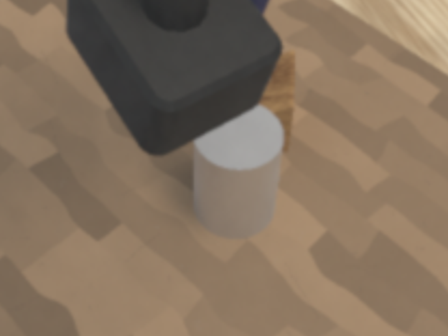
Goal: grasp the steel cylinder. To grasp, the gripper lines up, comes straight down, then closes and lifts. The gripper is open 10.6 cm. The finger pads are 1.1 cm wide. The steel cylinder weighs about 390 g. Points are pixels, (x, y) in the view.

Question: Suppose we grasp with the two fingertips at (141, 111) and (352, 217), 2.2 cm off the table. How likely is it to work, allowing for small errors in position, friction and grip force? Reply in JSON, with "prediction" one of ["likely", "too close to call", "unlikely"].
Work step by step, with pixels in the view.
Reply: Way in: clear.
The fingers overlap it by 2.7 cm from their tips.
Width at the pads: 3.5 cm
Once gripped, the pads press on it about 5° from head-on.
Weight: about 390 g
Center of mass: (236, 170), 0.7 cm horizontally from the middle of where it's gripped
The pads can hold that.
Answer: {"prediction": "likely"}
